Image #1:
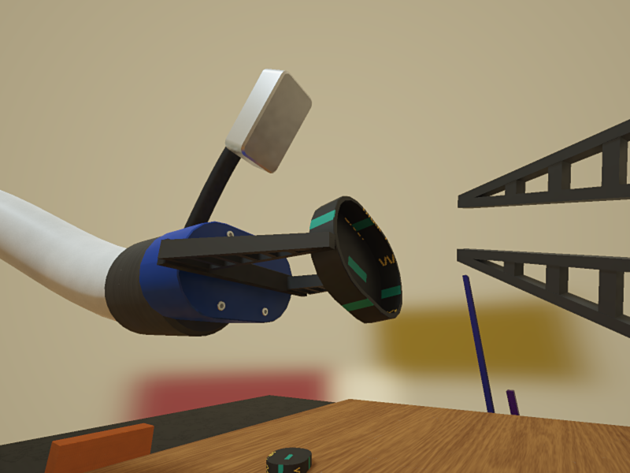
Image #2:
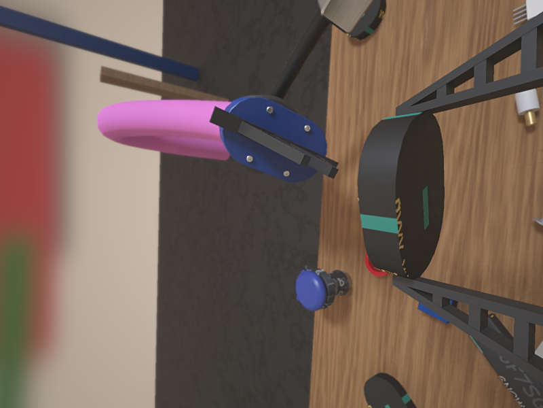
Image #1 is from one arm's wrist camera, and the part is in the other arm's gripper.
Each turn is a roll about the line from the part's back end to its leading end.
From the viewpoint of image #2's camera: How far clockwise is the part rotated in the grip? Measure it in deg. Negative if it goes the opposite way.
-24
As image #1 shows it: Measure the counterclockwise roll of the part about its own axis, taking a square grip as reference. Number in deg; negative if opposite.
-24
